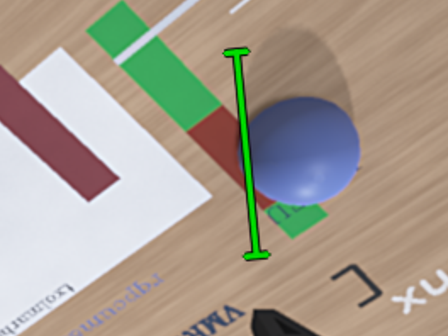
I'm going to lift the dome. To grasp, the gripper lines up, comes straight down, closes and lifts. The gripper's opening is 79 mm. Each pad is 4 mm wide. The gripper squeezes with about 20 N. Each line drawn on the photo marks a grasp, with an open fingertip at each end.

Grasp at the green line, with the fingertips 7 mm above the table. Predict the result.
A finger catches its edge, and pushes it aside.
